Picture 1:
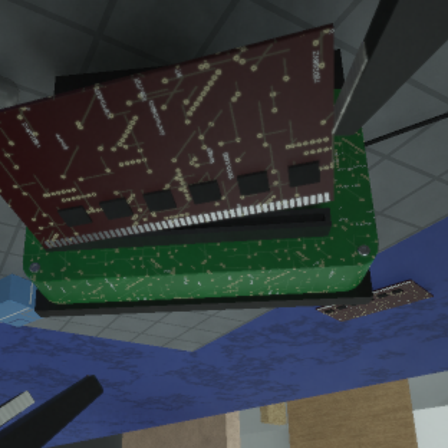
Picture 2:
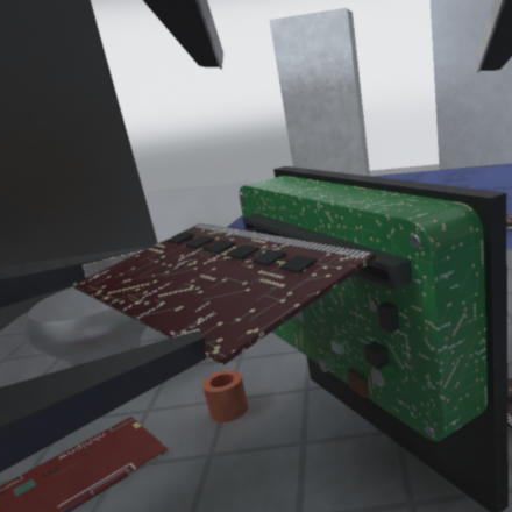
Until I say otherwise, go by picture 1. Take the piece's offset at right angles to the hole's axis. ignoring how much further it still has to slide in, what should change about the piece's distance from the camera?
make it farther

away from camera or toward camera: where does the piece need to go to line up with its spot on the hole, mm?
away from camera, 6 mm

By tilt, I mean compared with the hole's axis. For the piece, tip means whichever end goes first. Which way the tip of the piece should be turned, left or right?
It should be turned to the left.

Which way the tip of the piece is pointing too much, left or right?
It points too much to the right.

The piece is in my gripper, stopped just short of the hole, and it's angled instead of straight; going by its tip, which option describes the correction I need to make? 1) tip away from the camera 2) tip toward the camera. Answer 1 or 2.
1

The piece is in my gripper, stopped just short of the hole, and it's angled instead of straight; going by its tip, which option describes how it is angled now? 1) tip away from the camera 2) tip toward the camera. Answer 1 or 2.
2
